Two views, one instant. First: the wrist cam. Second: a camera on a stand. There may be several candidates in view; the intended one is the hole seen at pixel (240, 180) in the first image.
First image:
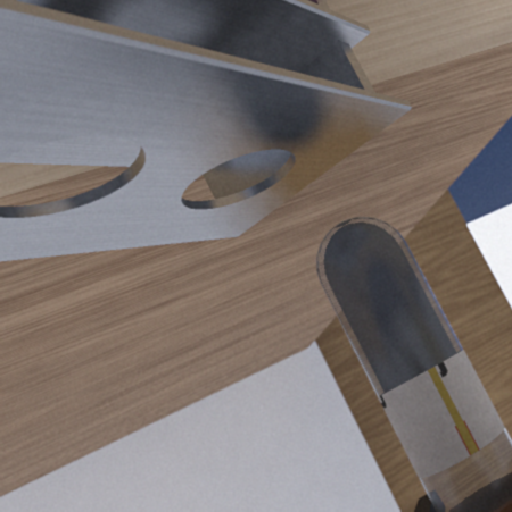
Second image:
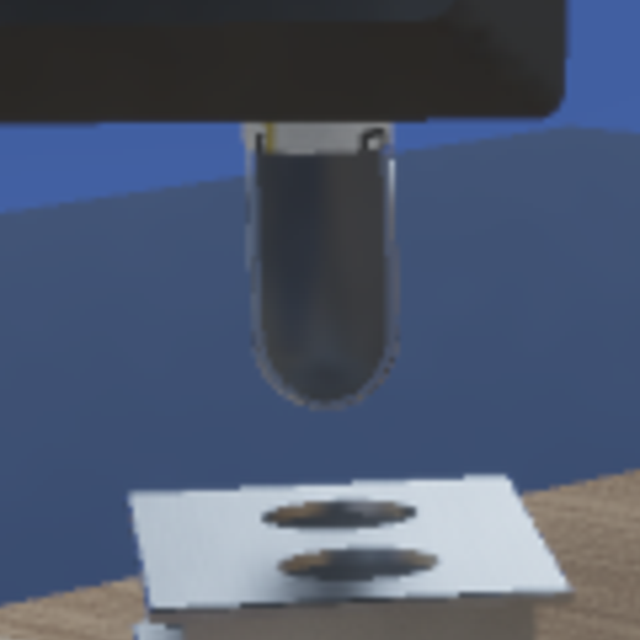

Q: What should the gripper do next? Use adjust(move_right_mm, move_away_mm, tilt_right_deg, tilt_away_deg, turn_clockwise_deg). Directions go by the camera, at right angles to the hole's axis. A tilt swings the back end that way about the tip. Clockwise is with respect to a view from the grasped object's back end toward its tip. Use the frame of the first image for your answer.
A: adjust(-11.1, -16.9, 0, 0, 0)
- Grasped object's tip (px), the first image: (343, 223)
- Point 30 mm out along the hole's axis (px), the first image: (333, 364)
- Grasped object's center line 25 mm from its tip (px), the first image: (409, 351)
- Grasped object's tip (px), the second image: (327, 406)
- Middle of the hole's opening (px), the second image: (339, 514)
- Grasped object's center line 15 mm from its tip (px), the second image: (323, 271)
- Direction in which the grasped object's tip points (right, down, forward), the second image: [0.03, 0.98, 0.21]
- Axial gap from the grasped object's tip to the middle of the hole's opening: 8 mm
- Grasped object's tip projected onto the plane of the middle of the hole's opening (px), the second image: (330, 479)
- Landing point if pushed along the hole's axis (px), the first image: (322, 182)
